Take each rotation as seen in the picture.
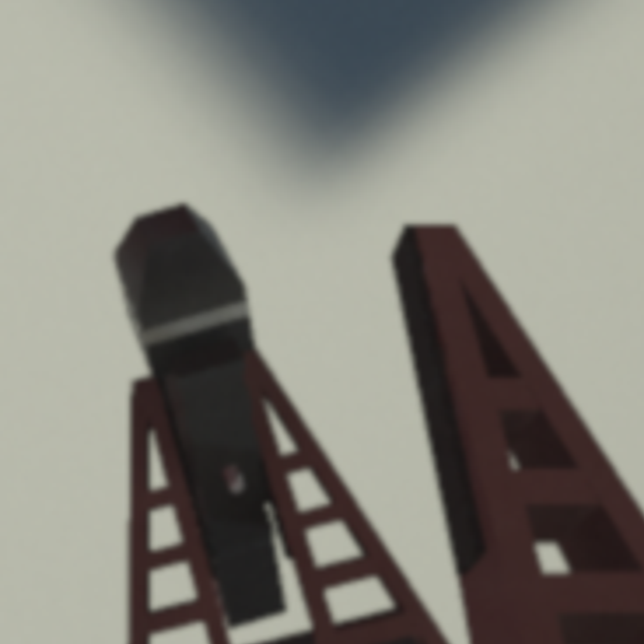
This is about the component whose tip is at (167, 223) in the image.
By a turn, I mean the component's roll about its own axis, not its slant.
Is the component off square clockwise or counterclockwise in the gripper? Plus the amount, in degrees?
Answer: counterclockwise, 5.0 deg
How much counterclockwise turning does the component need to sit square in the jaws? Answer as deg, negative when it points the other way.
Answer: -5.0
